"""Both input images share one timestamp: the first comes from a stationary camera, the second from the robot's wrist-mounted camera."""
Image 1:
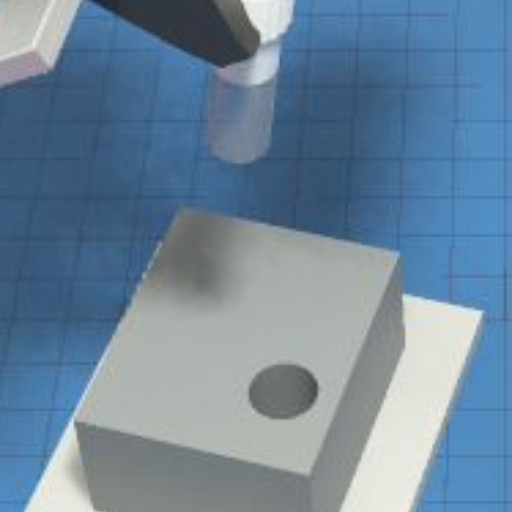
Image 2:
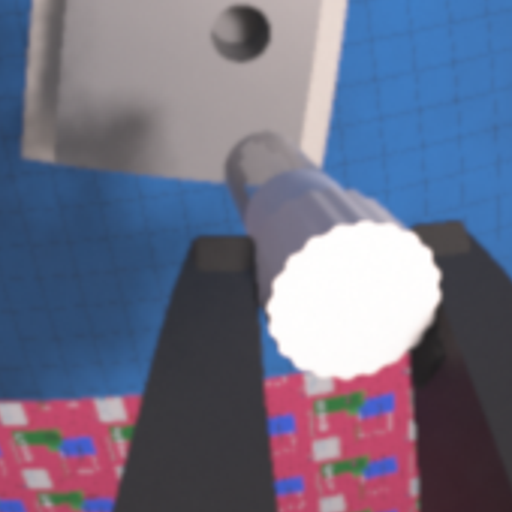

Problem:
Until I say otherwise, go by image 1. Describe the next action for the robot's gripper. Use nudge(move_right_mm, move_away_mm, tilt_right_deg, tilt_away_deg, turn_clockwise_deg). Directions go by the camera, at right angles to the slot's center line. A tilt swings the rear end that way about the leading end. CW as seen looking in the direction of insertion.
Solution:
nudge(3.2, -4.2, -8, 6, 0)
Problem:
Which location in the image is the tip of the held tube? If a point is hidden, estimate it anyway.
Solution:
(238, 141)
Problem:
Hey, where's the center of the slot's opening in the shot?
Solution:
(283, 391)
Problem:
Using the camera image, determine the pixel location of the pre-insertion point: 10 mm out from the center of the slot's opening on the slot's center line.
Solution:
(280, 365)
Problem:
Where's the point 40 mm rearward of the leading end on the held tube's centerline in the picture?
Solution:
(249, 19)
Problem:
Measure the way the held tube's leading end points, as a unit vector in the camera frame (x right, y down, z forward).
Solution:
[-0.13, 0.64, 0.75]
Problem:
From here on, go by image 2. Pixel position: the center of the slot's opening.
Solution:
(241, 33)
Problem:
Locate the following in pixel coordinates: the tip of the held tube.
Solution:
(263, 169)
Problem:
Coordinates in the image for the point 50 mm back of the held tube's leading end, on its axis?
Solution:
(342, 283)
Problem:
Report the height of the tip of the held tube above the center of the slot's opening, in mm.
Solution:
83.4 mm
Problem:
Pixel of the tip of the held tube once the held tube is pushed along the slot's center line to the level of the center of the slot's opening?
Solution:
(230, 49)
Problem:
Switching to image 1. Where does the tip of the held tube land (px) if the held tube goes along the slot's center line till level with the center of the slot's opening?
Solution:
(268, 379)
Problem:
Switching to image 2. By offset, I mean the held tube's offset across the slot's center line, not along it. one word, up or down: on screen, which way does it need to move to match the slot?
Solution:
up
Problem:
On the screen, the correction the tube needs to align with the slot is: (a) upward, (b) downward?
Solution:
(a) upward
